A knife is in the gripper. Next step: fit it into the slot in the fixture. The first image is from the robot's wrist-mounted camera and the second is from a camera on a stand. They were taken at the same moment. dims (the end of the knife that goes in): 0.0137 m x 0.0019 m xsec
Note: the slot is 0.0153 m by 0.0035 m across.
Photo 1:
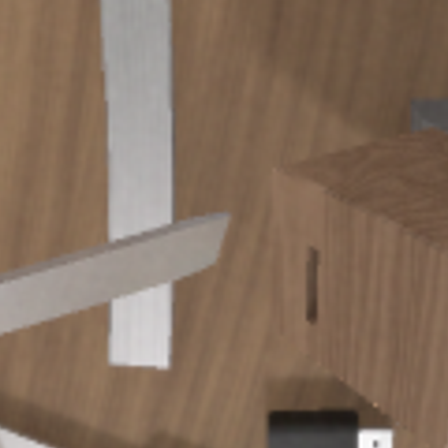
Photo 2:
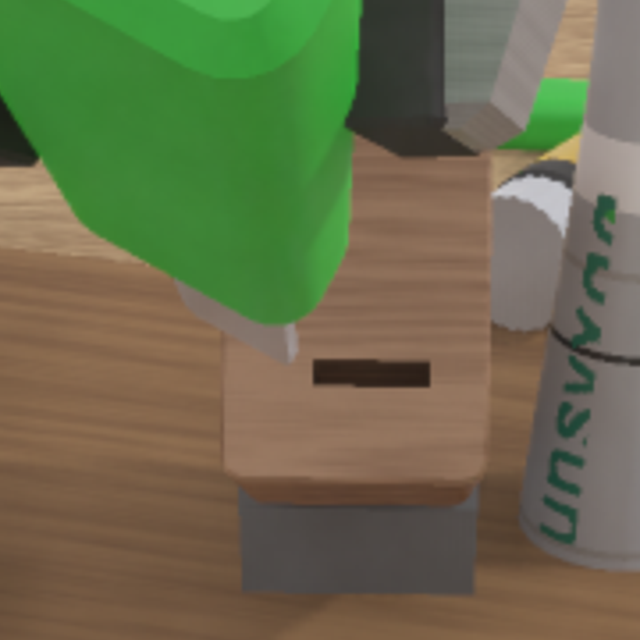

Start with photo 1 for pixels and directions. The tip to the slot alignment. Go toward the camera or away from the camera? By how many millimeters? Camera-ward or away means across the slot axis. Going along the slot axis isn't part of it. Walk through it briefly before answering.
Tip at (221,237), slot at (312,285)
Gap along the axis ≈ 21.4 mm
Pushed straight in, it lands at (316,211)
Its miss has a component of 24.0 px toward the camera
Scale that way ≈ 2.97 px/mm
Offset = 24.0 / 2.97 = 8.1 mm
Final answer: Away, 8.1 mm
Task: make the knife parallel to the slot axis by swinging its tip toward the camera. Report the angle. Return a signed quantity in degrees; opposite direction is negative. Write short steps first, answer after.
Tip at (221,237)
30 mm back along its center line: (70,284)
If it were straight, that would be at (69,279)
The difference has a component of 1.1 px away from the camera
At about 2.26 px/mm, that's 1.1 / 2.26 = 0.5 mm
Its back end leans asin(0.5 / 30) = 1° that way, so its tip points toward the camera
Final answer: -1
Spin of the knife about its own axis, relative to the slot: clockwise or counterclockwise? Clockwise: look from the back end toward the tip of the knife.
Clockwise
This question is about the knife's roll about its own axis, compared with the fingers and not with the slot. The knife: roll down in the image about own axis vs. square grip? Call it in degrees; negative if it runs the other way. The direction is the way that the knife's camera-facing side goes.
27
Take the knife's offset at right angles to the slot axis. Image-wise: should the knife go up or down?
Down
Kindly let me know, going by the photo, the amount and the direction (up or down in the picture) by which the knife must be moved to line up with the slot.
Down, 12.7 mm
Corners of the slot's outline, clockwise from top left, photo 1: (307,244), (318,250), (316,326), (305,319)
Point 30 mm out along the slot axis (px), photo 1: (179,326)
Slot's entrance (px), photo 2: (371,373)
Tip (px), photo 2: (244,338)
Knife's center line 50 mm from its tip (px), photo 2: (220,254)
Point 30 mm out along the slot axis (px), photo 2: (369,337)
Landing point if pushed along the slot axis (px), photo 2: (257,364)
